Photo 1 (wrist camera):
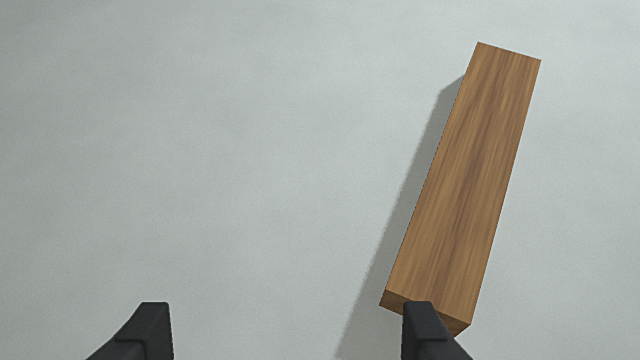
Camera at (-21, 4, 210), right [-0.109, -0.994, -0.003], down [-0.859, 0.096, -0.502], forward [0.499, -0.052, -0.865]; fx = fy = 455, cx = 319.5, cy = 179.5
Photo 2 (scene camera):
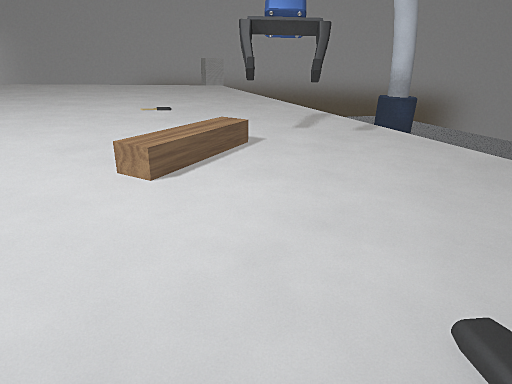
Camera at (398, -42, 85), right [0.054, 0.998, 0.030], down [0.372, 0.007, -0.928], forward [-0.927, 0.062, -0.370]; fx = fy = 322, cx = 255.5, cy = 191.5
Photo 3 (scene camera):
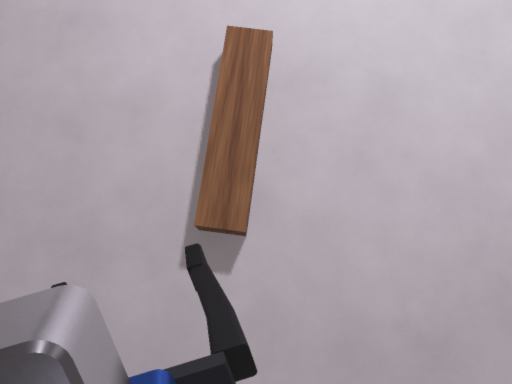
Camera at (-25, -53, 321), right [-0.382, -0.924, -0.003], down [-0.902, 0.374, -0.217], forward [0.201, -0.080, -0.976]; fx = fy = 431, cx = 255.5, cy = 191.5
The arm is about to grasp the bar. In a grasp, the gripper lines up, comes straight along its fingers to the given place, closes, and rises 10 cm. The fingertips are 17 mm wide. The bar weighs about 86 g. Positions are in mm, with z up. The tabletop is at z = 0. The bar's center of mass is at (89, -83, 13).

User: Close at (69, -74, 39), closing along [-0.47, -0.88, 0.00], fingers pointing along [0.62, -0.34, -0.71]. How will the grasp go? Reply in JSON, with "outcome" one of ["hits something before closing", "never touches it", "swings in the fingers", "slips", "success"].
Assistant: {"outcome": "never touches it"}
